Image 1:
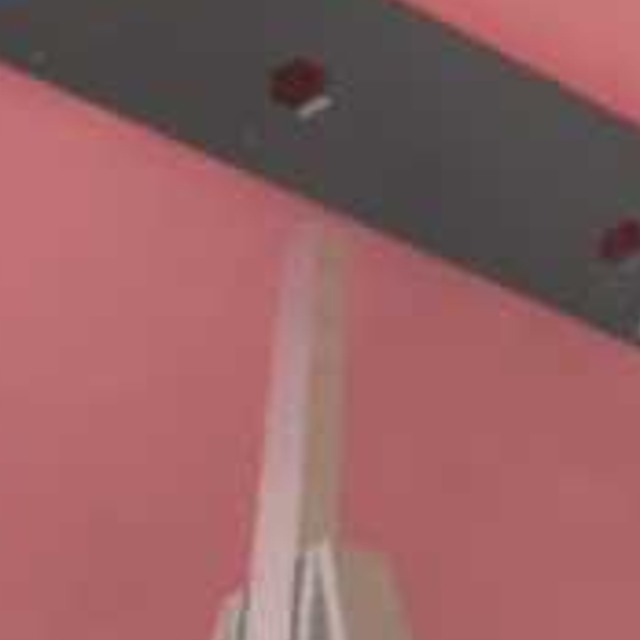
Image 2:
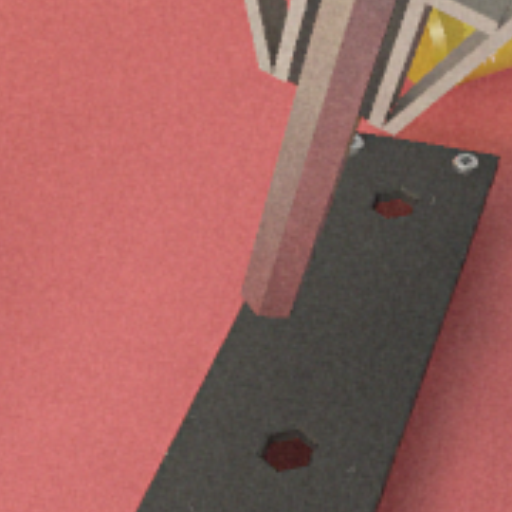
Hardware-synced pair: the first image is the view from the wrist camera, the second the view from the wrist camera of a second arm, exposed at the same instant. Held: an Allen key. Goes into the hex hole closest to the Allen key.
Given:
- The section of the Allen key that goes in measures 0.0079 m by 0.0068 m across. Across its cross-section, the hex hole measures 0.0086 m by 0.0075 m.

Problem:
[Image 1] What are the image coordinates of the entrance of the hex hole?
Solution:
(298, 87)

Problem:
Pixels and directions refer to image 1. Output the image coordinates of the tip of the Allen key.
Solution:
(316, 237)

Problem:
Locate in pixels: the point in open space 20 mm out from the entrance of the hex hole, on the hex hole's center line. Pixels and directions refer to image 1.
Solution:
(309, 176)

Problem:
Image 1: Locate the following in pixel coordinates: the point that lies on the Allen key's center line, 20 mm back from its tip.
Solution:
(303, 420)

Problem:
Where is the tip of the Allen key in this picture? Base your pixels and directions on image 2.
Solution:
(269, 298)

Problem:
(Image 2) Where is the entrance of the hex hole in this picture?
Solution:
(288, 447)

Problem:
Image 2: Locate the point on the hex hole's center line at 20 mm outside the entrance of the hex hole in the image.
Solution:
(276, 356)

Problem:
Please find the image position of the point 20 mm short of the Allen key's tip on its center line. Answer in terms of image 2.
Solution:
(304, 184)

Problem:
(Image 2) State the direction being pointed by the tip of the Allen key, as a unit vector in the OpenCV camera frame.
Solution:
[-0.30, 0.53, 0.80]

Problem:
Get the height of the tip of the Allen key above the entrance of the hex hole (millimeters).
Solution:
31

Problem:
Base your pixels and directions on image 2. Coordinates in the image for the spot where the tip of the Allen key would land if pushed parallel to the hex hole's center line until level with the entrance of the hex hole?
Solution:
(288, 447)

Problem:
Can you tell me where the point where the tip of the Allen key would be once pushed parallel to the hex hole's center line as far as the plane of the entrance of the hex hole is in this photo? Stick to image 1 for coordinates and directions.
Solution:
(298, 87)

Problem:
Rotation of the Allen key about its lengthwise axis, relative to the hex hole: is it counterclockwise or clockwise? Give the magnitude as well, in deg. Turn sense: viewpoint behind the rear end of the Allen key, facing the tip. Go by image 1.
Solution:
3° clockwise

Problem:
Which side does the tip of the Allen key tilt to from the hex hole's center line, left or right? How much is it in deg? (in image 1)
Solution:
10° right

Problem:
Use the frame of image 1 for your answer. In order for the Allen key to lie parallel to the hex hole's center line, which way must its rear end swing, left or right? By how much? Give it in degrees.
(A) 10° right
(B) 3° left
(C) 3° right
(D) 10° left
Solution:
A

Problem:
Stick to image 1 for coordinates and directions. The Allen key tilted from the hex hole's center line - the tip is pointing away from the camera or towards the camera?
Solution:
Towards
